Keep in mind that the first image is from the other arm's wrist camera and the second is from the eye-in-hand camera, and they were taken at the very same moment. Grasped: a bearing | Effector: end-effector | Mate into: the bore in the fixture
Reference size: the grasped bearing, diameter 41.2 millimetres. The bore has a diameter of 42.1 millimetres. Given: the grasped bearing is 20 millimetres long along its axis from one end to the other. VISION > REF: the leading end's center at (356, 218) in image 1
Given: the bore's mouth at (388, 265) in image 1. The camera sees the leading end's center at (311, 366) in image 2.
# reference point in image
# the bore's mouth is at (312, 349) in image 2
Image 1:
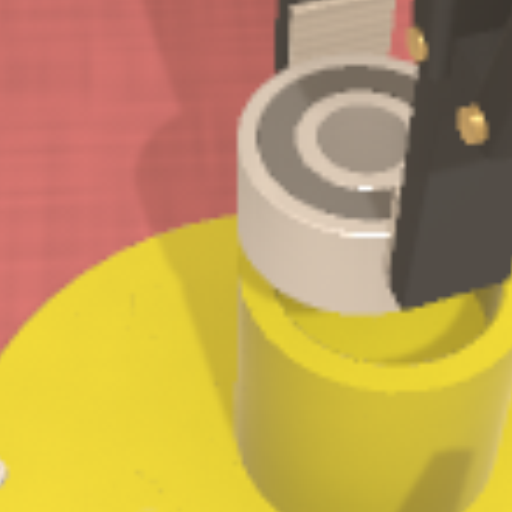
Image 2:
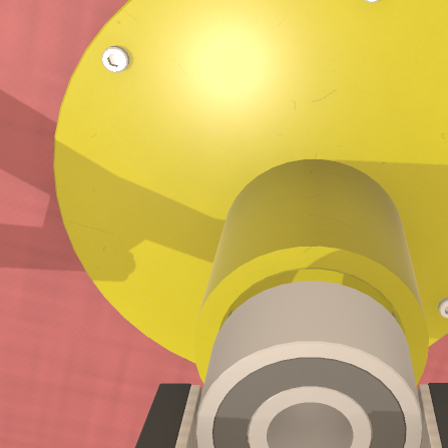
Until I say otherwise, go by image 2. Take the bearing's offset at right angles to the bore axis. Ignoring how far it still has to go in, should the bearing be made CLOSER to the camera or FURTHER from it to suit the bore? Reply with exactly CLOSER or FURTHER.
FURTHER
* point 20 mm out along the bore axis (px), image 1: (398, 191)
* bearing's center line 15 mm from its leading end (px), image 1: (362, 158)
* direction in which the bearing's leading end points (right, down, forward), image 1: [-0.06, 0.71, 0.70]
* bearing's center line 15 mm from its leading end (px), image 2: (310, 418)
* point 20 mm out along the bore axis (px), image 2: (311, 409)
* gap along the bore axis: 16 mm
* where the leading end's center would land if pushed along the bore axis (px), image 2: (312, 322)
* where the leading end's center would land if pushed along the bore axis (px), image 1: (349, 276)
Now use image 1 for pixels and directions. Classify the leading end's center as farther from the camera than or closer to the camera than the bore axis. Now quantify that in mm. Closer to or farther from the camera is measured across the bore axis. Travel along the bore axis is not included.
closer, 4 mm
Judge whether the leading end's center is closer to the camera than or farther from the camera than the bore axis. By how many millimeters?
closer, 4 mm
